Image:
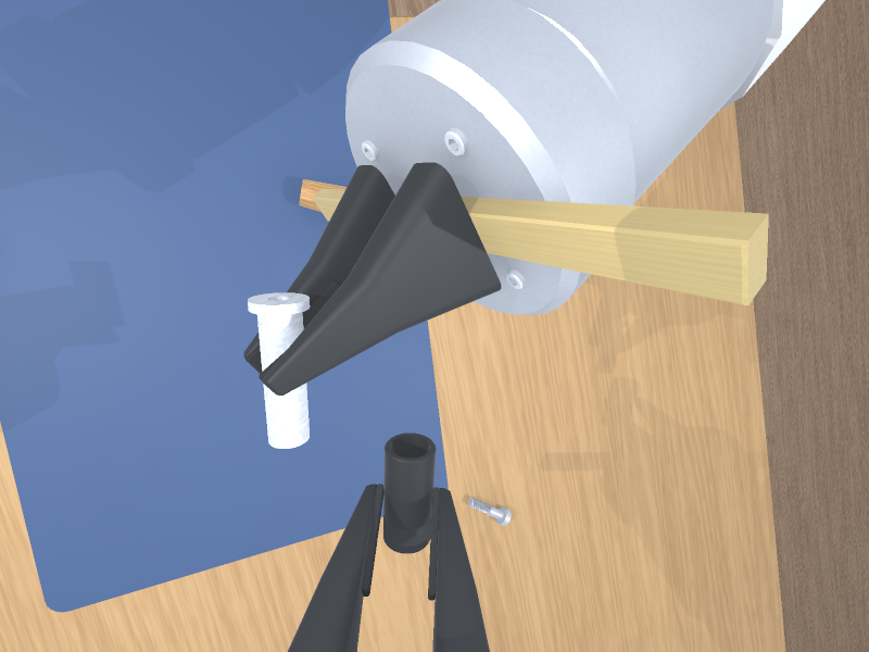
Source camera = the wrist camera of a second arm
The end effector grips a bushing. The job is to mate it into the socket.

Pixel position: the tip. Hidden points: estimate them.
[289, 438]
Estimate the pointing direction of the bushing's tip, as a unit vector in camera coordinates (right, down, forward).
[-0.03, 0.96, 0.28]
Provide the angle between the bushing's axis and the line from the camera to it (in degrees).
60°
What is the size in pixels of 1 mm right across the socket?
3.6
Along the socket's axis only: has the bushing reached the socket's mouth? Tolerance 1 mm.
No
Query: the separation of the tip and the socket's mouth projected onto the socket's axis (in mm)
12.6 mm
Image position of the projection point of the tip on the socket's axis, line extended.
[411, 404]
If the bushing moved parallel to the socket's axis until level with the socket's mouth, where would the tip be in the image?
[292, 485]
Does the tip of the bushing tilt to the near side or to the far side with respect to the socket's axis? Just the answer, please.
Near side
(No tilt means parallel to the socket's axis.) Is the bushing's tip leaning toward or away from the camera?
It's leaning toward the camera.
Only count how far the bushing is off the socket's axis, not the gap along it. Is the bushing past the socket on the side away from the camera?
No
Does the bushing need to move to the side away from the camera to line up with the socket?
Yes
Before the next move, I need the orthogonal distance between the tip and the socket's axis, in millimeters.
31.8 mm
